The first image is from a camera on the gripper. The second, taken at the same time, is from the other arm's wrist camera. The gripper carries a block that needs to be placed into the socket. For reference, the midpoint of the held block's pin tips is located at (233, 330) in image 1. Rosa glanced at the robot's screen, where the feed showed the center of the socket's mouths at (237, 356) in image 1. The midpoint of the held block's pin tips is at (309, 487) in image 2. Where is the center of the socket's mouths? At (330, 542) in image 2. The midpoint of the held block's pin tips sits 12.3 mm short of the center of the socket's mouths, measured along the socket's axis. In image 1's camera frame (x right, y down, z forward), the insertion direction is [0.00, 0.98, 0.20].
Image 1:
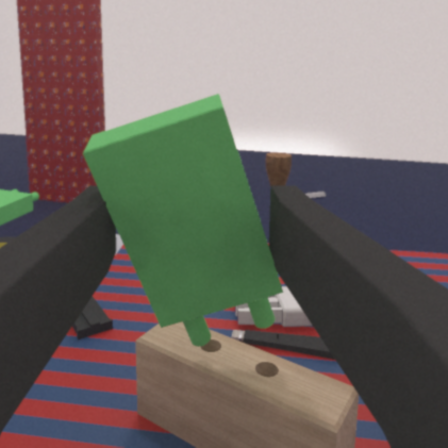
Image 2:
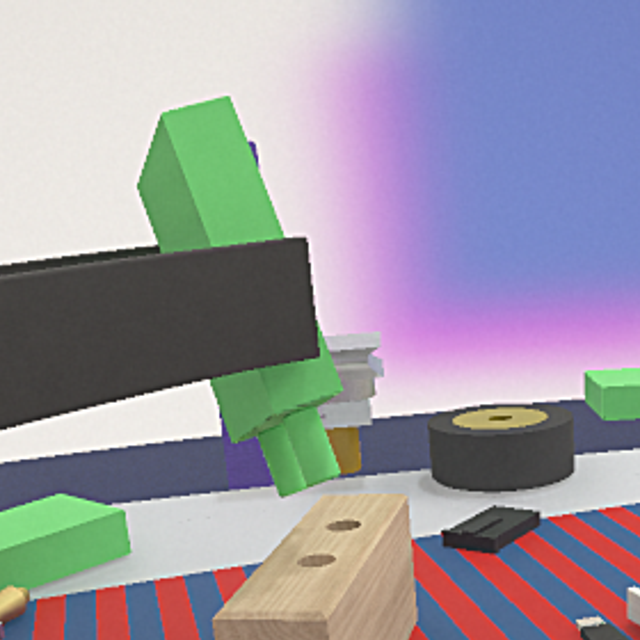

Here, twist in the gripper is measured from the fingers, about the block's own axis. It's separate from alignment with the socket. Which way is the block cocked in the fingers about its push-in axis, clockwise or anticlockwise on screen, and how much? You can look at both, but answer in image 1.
anticlockwise, 2°
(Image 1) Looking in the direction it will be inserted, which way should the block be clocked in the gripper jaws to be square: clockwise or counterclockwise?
Clockwise
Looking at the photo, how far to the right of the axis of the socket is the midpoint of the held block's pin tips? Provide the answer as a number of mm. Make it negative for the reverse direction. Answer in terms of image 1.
-1.8
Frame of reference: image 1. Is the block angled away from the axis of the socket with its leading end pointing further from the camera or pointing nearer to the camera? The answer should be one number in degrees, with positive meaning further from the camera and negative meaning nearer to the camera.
11
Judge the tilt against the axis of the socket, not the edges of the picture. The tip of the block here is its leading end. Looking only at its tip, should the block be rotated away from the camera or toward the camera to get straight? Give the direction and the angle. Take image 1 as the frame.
Toward the camera, 11°
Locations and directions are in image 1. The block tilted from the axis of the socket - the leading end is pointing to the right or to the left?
Right
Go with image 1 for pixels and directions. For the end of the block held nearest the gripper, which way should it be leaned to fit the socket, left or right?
right
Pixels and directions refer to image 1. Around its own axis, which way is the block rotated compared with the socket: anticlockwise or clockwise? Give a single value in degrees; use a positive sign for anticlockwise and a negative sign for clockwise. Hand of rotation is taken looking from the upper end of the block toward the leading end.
35
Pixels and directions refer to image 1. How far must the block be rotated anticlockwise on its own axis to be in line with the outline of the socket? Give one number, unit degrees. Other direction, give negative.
-35
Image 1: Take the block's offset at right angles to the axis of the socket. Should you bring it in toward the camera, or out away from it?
Out away from it
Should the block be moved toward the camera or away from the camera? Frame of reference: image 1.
away from the camera
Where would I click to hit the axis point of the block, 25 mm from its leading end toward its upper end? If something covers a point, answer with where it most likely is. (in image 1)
(211, 273)
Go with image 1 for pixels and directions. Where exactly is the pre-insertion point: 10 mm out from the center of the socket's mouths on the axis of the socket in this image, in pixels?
(238, 331)
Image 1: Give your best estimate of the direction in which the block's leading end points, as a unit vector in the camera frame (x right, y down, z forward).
[0.32, 0.89, 0.33]
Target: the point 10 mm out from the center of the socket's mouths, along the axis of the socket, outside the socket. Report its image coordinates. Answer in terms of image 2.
(325, 497)
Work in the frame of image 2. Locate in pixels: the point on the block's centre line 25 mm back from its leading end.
(268, 377)
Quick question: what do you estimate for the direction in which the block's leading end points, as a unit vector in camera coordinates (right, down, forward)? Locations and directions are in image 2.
[0.35, 0.93, 0.07]
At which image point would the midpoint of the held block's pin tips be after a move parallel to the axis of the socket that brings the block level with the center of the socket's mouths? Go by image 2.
(315, 542)
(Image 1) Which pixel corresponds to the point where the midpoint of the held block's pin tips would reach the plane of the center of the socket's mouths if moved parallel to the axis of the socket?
(232, 361)
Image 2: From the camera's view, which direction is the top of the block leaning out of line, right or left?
Left
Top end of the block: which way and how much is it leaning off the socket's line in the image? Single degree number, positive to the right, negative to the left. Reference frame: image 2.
-14°
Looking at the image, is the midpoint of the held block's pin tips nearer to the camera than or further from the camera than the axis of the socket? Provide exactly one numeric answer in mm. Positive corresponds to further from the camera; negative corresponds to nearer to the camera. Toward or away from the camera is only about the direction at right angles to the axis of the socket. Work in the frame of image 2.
1.1
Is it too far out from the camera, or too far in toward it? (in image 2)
Too far out from the camera, 1.1 mm.
